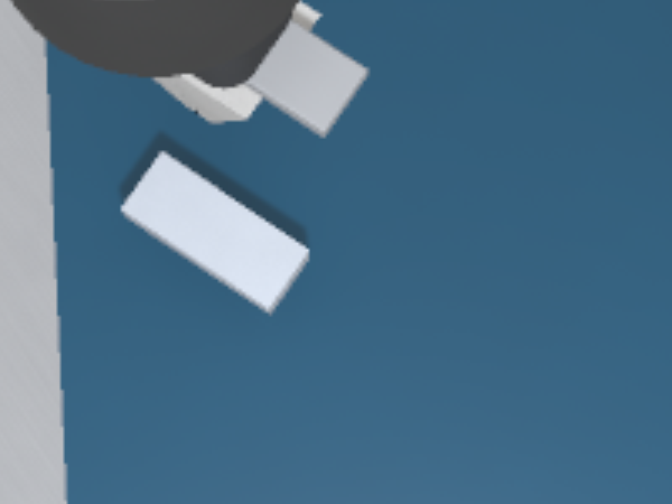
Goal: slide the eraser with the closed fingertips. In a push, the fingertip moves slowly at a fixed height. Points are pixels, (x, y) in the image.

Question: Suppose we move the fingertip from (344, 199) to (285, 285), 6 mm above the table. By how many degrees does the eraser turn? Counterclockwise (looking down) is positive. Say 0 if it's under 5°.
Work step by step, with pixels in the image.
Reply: In the image, it goes mostly down.
The center of mass is at (216, 233).
The push's line passes right of the center of mass.
Pushing down, right of the center of mass, turns it clockwise.
Answer: -28
